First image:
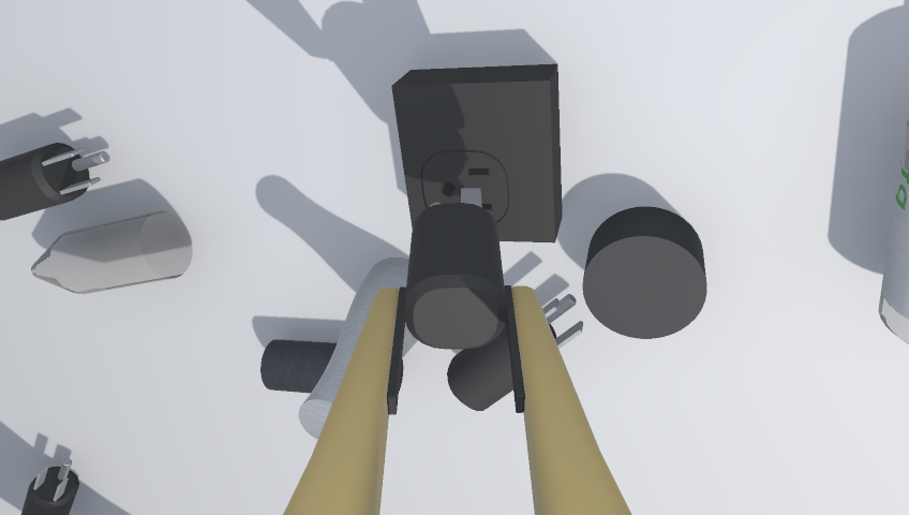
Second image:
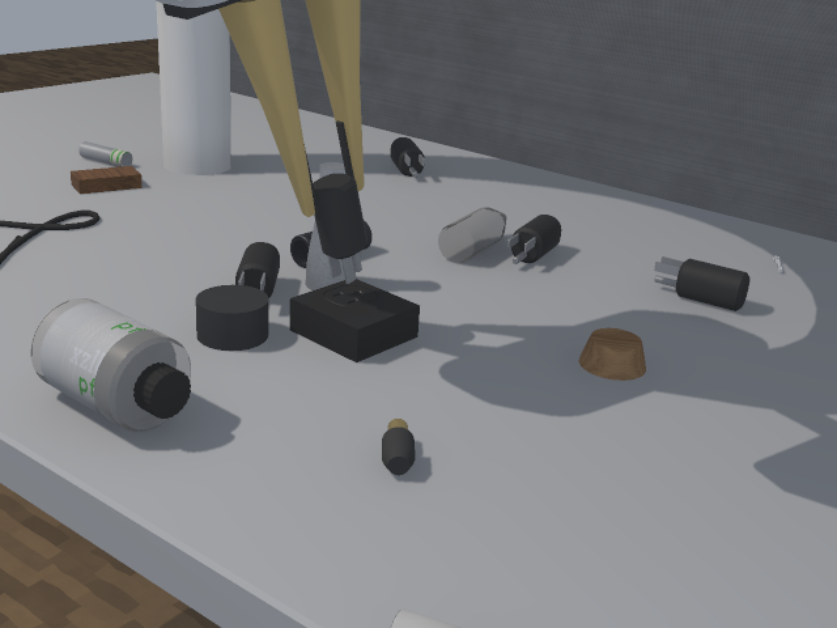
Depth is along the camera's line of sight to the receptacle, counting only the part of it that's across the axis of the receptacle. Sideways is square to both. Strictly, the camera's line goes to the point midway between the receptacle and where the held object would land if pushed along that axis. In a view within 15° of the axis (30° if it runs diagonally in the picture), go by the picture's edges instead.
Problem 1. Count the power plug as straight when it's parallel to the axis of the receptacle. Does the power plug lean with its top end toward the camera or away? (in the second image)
toward

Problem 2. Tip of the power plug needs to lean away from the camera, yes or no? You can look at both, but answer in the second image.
No

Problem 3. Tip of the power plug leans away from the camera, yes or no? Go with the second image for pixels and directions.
Yes

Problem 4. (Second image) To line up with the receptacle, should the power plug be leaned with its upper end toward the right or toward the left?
Its upper end should be leaned toward the right.

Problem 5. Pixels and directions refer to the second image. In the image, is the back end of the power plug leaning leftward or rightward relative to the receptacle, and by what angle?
Leftward, 12°

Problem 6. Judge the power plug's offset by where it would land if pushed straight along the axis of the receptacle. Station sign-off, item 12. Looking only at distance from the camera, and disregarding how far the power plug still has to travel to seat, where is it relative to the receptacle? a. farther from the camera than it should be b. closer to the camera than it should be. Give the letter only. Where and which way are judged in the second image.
a

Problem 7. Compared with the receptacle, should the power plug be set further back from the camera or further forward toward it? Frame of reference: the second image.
Further forward

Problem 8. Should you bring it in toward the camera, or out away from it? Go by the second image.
In toward the camera

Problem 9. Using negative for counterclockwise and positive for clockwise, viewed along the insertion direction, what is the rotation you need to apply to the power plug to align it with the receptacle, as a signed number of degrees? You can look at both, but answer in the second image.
-5°

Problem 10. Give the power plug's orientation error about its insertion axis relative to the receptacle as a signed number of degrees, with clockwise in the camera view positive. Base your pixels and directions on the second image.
5°

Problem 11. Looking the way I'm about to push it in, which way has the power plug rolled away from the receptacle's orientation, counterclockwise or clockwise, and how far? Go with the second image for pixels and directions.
Clockwise, 5°.
